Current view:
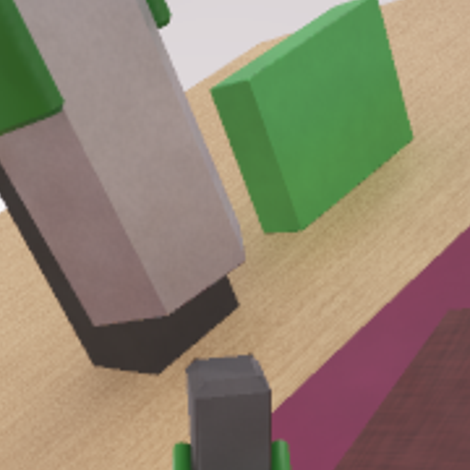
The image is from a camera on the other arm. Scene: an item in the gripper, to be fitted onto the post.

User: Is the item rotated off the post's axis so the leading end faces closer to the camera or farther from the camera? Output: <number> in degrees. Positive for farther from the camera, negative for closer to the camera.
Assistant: 5
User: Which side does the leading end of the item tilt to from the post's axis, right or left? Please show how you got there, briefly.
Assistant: Leading end at (169, 275)
30 mm back along its center line: (83, 101)
If it were straight, that would be at (155, 78)
The difference has a component of 72.9 px left
At about 6.68 px/mm, that's 72.9 / 6.68 = 10.9 mm
Its rear end leans asin(10.9 / 30) = 21° that way, so its leading end points right
Final answer: right
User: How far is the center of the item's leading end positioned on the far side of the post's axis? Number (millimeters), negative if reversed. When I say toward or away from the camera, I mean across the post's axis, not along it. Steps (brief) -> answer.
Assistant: Leading end at (169, 275), post at (226, 367)
Gap along the axis ≈ 11.7 mm
Pushed straight on, it lands at (173, 340)
Its miss has a component of 29.7 px farther from the camera
Scale that way ≈ 2.35 px/mm
Offset = 29.7 / 2.35 = 12.6 mm
Final answer: 12.6
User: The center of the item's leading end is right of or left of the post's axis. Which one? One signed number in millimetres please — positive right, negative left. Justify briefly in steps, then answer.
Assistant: Leading end at (169, 275), post at (226, 367)
Gap along the axis ≈ 11.7 mm
Pushed straight on, it lands at (173, 340)
Its miss has a component of 51.3 px left
Scale that way ≈ 5.84 px/mm
Offset = 51.3 / 5.84 = 8.8 mm
Final answer: -8.8
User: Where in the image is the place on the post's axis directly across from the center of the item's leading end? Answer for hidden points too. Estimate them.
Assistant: (224, 298)
